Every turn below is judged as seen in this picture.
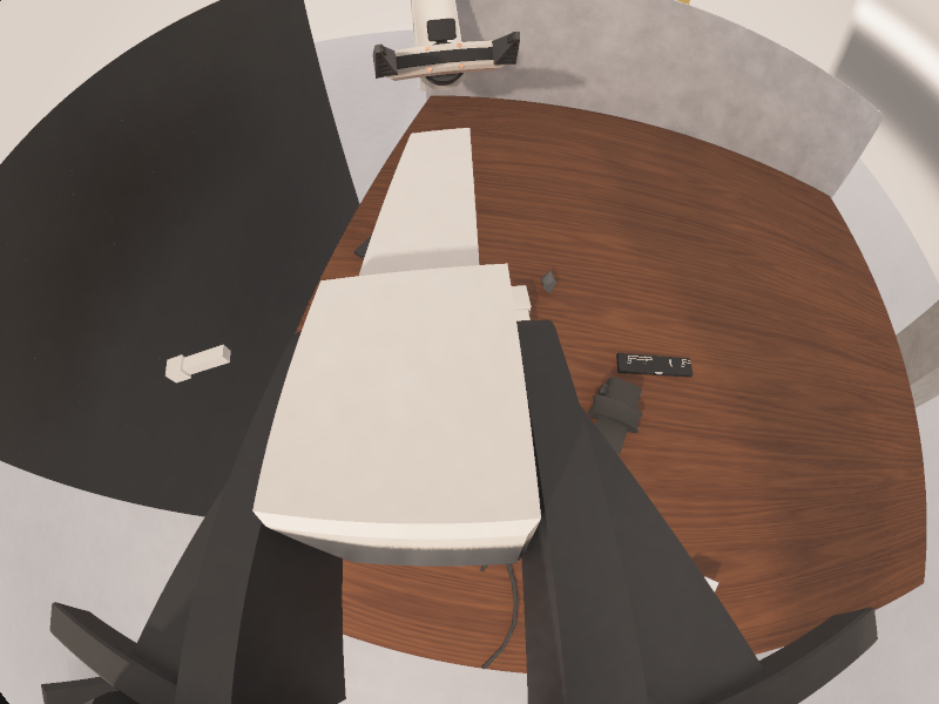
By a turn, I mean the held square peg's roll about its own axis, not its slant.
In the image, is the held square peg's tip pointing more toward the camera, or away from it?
away
